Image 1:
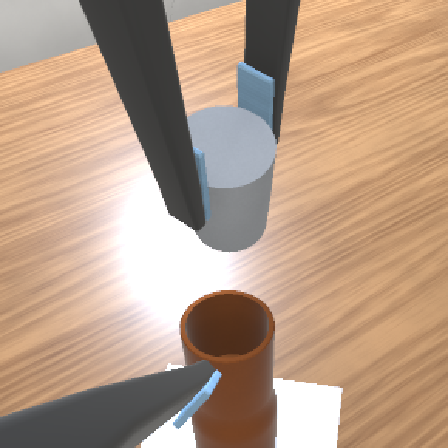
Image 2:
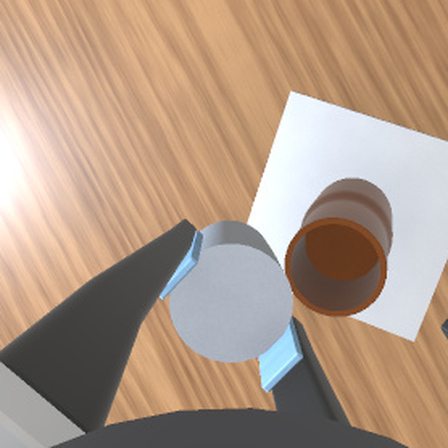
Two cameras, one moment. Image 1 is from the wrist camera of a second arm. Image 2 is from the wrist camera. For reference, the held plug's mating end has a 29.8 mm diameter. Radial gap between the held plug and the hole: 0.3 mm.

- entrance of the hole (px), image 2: [334, 268]
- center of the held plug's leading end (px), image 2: [229, 262]
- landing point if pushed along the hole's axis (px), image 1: [232, 262]
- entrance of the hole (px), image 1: [227, 324]
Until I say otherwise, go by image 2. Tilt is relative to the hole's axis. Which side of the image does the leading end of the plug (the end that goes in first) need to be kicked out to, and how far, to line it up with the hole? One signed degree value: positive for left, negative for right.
-15°
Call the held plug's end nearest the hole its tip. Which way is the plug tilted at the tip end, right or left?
Left
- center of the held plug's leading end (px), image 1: [229, 220]
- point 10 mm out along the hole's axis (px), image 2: [331, 275]
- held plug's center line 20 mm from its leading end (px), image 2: [230, 281]
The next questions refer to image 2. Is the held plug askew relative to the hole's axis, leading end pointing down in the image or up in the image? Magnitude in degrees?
2° up
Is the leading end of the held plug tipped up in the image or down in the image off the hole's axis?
up
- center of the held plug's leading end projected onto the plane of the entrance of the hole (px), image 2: [244, 247]
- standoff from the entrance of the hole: 21.4 mm
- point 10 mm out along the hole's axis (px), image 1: [226, 305]
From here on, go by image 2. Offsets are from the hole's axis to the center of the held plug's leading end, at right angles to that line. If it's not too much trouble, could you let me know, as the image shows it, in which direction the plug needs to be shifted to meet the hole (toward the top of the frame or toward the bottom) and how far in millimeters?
Toward the bottom of the frame, 5.3 mm
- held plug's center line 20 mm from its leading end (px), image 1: [227, 185]
